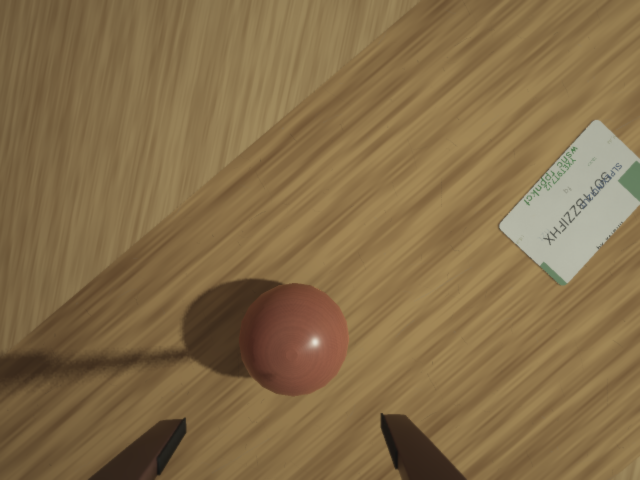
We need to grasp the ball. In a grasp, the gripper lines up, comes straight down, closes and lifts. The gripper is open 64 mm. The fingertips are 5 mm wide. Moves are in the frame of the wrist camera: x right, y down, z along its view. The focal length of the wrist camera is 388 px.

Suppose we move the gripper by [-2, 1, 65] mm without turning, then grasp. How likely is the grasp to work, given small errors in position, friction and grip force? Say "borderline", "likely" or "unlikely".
borderline
